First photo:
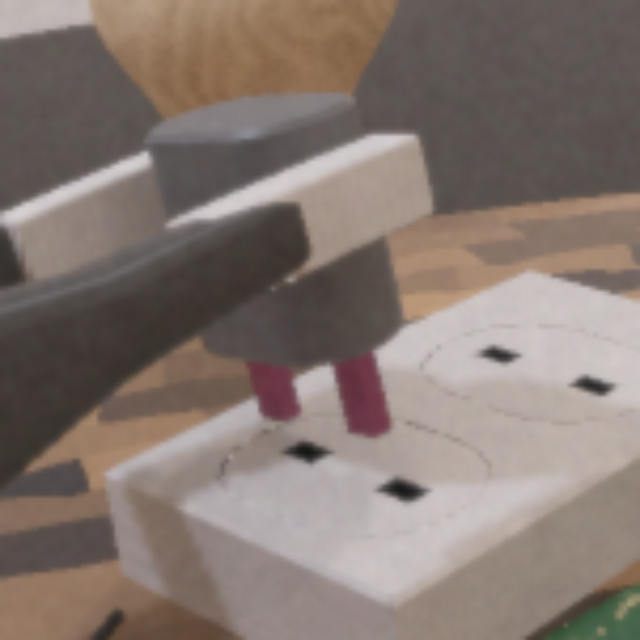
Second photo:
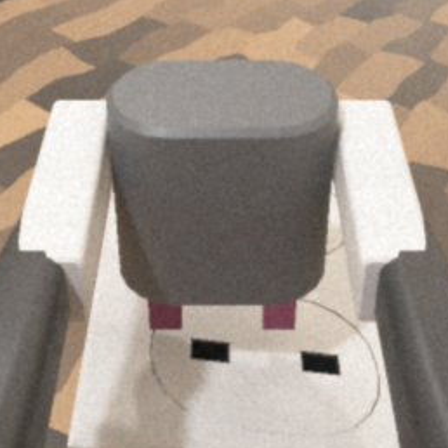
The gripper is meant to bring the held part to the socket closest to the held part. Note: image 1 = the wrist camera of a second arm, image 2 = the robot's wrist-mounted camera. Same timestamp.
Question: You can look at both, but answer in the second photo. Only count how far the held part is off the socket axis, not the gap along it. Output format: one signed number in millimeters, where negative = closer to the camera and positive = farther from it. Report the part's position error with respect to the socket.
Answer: 1
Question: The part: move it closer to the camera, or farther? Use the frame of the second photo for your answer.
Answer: Closer
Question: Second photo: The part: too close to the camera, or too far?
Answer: Too far
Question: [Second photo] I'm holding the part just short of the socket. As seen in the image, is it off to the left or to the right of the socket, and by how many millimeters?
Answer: To the left, 10 mm
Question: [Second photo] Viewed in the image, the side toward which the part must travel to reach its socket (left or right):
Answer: Right
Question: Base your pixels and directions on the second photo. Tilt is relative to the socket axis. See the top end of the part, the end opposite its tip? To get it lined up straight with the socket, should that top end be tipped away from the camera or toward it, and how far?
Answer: Away from the camera, 5 degrees.
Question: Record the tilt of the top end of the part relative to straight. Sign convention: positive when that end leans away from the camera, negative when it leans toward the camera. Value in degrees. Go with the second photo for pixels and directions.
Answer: -5°
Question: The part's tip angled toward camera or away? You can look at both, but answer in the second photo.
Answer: away
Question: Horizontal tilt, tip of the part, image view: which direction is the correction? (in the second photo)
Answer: Left
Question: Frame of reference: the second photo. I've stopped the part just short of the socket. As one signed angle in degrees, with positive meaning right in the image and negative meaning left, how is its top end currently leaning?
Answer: -8°
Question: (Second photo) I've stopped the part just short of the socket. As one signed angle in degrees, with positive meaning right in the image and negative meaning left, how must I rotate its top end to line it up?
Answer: 8°
